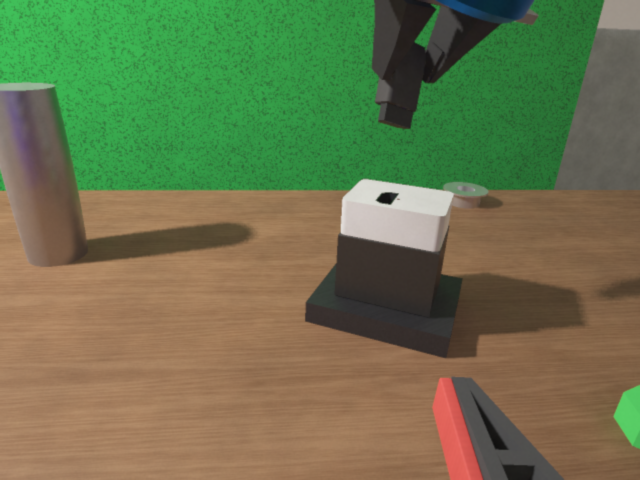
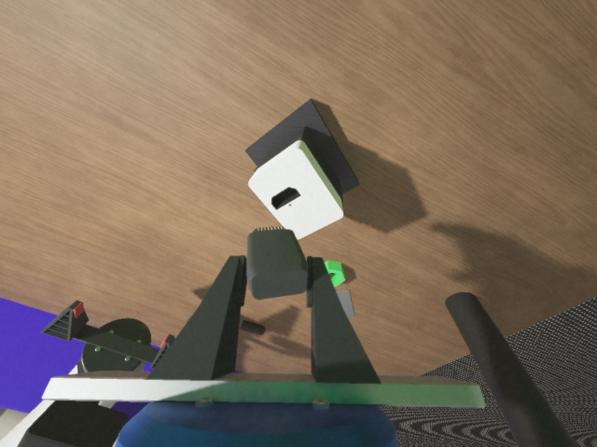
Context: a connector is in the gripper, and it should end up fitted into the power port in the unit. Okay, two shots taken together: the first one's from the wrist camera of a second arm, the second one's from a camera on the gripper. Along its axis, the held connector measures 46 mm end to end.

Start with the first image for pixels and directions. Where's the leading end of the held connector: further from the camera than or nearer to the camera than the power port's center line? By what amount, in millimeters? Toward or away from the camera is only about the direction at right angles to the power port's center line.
nearer, 1.1 mm
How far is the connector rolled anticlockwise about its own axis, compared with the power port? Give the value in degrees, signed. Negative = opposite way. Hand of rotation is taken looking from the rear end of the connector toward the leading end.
-36
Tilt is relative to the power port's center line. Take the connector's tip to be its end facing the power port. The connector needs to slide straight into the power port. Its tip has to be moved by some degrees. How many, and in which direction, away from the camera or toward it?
20 degrees, away from the camera.
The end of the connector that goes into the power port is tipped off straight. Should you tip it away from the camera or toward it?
away
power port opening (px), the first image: [386, 197]
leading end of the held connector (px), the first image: [392, 124]
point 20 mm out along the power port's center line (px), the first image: [390, 166]
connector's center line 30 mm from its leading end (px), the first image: [402, 72]
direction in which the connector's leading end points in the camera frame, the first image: [-0.17, 0.98, 0.11]
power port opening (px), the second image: [284, 197]
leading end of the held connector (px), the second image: [270, 233]
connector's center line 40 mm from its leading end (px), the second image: [278, 275]
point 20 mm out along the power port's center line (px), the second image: [279, 211]
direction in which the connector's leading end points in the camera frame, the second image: [-0.20, -0.38, 0.90]
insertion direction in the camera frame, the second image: [0.09, -0.56, 0.83]
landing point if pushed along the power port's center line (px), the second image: [282, 197]
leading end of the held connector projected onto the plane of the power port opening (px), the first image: [384, 198]
